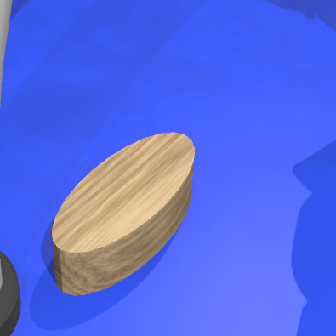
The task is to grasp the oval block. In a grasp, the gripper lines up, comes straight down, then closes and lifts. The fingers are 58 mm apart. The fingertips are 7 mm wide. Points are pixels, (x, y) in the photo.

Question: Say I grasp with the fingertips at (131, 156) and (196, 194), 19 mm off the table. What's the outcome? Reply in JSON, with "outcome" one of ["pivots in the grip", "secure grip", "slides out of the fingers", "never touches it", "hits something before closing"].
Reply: {"outcome": "secure grip"}
